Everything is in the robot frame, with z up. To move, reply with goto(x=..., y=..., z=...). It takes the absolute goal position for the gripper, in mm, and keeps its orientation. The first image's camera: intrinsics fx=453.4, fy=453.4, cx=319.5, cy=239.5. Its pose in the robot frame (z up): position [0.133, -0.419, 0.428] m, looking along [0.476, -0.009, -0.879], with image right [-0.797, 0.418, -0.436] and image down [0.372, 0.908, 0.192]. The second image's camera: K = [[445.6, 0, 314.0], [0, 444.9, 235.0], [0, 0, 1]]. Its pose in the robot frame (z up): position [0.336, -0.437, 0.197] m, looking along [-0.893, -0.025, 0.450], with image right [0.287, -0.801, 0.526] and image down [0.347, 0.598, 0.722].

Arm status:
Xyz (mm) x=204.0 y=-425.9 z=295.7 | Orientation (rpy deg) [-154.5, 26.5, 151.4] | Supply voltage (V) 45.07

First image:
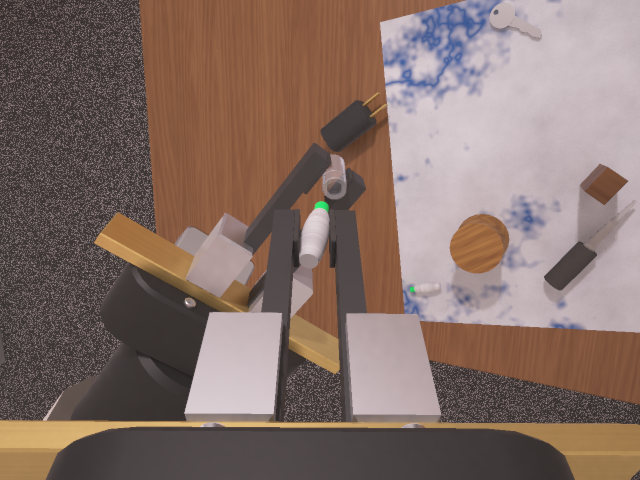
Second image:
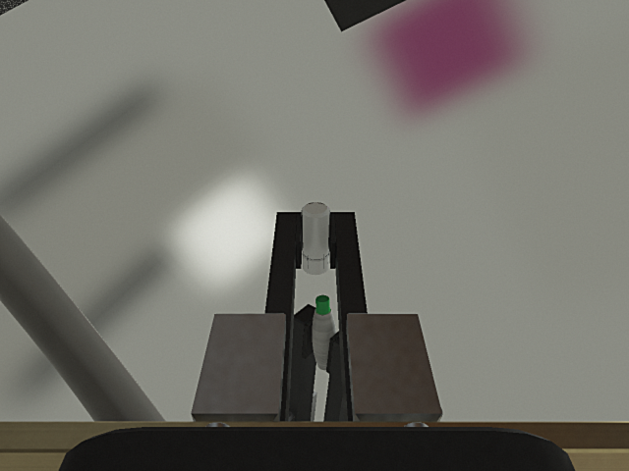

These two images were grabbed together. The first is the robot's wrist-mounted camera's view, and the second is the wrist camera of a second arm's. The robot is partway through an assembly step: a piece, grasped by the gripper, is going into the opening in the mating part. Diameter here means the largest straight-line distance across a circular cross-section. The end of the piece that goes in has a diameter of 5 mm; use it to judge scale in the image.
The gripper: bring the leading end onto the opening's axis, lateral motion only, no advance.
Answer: goto(x=199.0, y=-425.5, z=294.3)
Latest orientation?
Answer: [-154.5, 26.5, 151.4]
